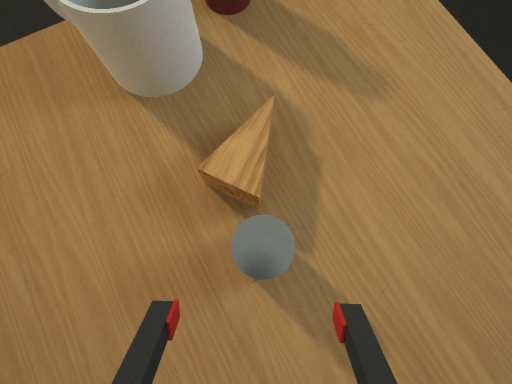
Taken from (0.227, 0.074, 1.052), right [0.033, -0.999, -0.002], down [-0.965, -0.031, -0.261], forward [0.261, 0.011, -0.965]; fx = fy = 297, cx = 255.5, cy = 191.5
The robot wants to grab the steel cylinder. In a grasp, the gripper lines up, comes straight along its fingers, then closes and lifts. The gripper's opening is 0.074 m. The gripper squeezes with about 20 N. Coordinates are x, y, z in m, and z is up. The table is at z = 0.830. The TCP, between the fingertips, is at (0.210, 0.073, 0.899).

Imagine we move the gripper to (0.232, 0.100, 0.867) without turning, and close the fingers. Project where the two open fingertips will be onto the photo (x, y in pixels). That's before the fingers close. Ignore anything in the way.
(153, 260) and (274, 262)

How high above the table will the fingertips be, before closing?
0.037 m

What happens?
A finger hits the steel cylinder on the way in.
